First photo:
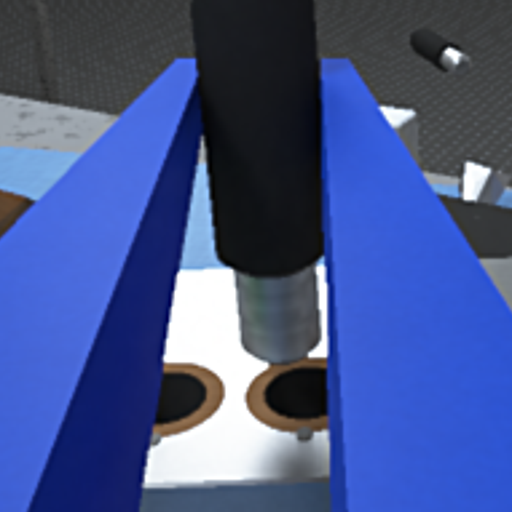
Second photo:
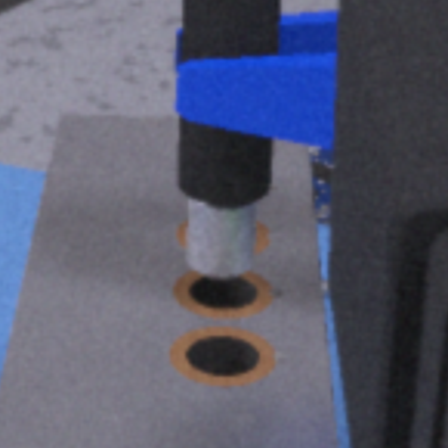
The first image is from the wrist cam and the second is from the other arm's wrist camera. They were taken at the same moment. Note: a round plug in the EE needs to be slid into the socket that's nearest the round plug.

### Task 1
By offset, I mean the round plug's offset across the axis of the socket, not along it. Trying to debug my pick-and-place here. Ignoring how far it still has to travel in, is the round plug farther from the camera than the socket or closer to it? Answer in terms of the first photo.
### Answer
Farther
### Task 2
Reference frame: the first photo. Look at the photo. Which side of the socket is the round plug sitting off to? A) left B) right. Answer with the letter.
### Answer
A
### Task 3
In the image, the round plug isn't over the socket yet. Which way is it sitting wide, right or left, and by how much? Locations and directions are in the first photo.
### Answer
Left, 2.6 mm
